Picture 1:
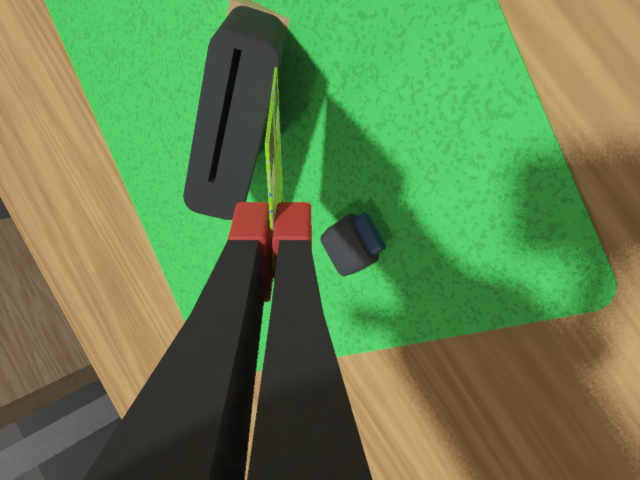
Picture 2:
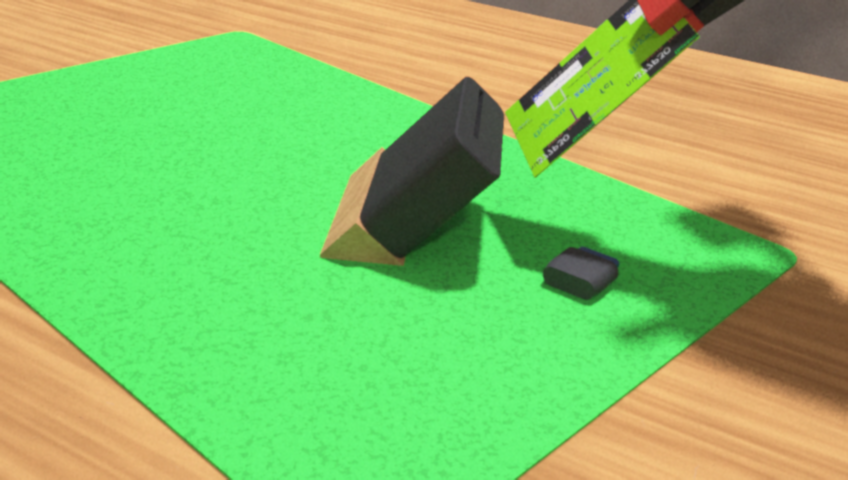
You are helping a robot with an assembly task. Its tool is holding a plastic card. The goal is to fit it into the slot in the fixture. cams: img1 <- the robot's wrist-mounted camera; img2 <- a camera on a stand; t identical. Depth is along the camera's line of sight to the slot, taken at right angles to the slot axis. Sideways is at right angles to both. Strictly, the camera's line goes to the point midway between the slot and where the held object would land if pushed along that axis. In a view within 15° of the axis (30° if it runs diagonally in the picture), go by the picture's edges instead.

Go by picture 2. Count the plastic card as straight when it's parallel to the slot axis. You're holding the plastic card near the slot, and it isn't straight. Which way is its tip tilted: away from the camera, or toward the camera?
toward
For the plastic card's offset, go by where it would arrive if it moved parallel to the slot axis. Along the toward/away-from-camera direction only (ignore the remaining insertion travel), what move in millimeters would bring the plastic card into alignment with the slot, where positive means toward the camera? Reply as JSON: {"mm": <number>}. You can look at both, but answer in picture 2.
{"mm": 6.3}
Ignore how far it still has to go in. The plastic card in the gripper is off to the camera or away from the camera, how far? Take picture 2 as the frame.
Away from the camera, 6.3 mm.
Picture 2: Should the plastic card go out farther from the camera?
No
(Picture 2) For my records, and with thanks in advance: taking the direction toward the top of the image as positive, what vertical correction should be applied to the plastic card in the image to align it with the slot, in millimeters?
+21.7 mm
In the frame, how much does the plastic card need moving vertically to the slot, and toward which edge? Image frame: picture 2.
21.7 mm, toward the top edge
